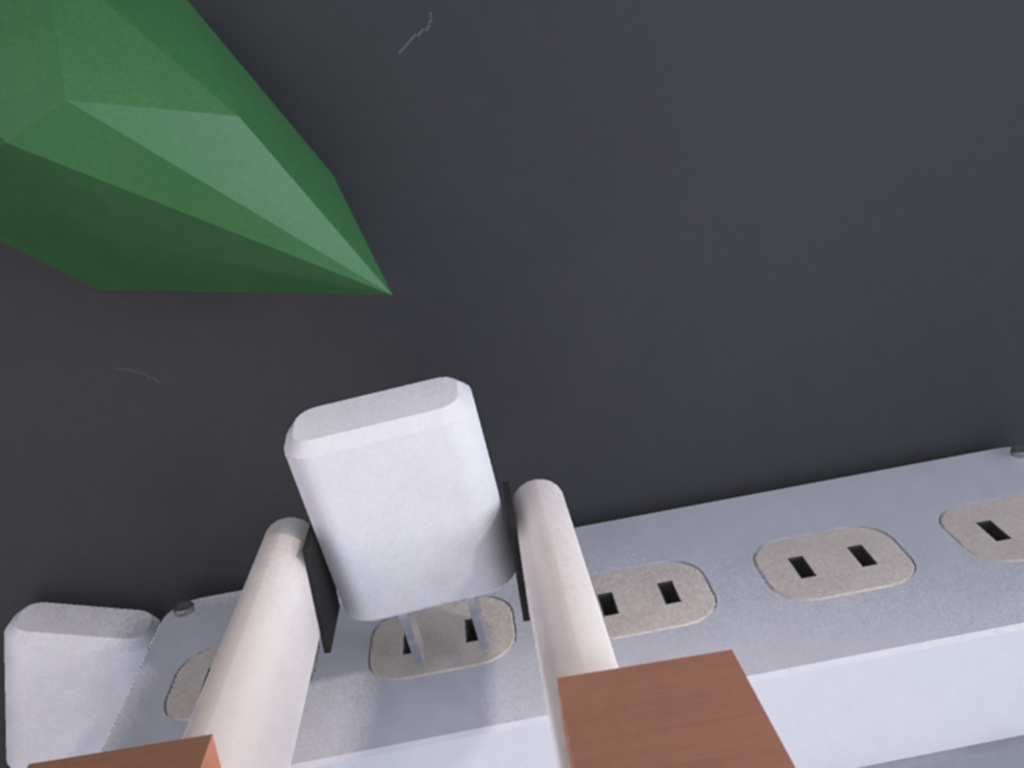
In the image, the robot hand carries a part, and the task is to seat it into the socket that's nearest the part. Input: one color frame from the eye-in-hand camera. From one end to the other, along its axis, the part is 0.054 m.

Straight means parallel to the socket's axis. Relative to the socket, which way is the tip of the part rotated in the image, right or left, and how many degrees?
Right, 4 degrees

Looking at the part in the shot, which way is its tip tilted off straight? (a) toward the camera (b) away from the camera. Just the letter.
b

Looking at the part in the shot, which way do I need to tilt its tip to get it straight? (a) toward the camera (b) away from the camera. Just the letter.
a

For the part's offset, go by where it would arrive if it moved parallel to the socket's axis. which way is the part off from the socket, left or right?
right

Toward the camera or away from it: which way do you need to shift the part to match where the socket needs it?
Away

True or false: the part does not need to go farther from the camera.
False
